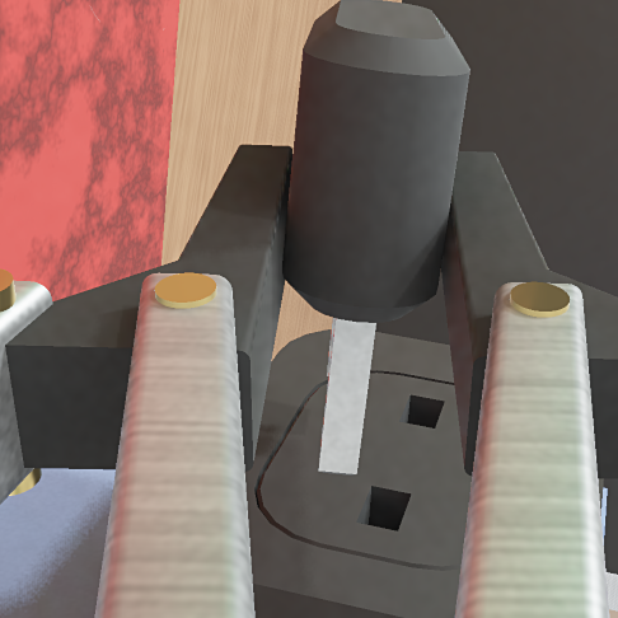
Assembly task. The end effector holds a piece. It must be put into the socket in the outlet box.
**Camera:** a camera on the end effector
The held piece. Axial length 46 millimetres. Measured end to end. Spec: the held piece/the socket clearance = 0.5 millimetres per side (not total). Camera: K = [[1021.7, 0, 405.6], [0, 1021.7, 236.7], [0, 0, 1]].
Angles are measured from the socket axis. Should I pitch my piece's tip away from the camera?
Yes.

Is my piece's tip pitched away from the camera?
No.

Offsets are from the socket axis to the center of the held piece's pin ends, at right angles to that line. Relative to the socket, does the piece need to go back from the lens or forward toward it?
Back from the lens, 6.0 mm.

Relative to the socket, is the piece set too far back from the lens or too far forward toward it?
Too far forward toward the lens, 6.0 mm.

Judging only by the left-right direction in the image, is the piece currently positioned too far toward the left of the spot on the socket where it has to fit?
Yes

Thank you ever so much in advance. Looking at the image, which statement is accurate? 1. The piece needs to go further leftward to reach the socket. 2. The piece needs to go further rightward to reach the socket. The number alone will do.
2

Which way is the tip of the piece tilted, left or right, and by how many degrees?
Left, 2 degrees

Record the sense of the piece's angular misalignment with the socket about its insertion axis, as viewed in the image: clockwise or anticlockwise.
anticlockwise
